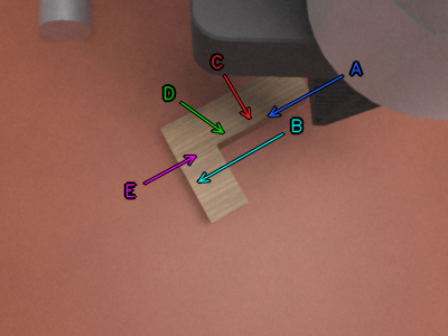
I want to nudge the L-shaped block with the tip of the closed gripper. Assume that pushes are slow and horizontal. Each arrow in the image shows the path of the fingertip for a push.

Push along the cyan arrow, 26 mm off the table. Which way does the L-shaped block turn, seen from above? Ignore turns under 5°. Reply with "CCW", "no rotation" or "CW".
CW
